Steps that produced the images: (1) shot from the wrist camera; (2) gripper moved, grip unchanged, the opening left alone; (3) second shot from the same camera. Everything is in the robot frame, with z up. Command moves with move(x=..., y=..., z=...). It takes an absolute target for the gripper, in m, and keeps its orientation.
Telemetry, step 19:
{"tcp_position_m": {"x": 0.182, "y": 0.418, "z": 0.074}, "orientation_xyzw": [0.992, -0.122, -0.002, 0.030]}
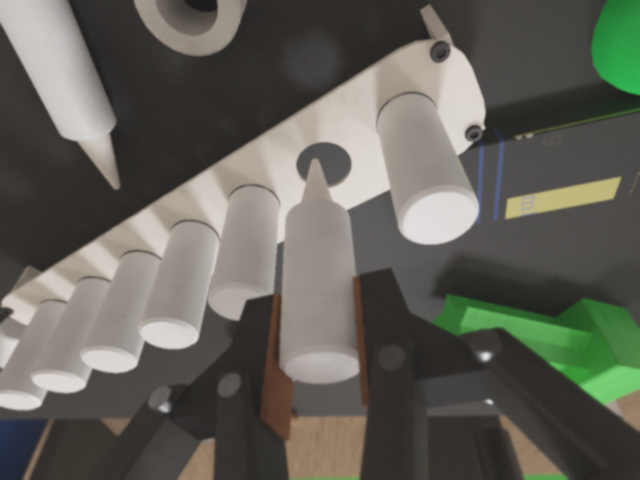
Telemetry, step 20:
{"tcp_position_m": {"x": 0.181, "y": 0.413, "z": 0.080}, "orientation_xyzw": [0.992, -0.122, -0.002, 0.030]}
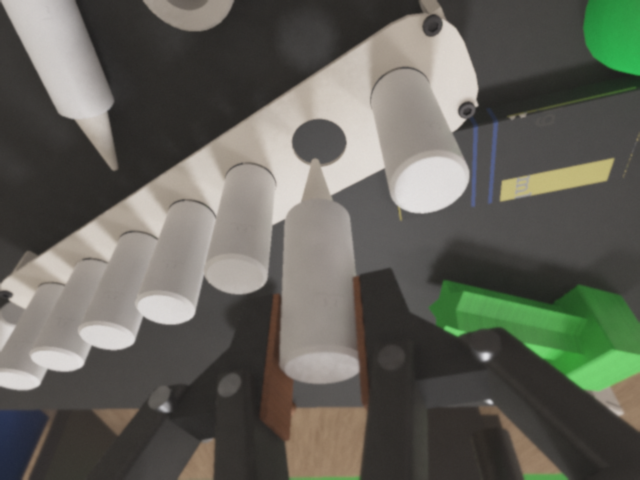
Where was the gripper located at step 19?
{"x": 0.182, "y": 0.418, "z": 0.074}
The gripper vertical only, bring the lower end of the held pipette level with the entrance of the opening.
move(x=0.181, y=0.413, z=0.072)
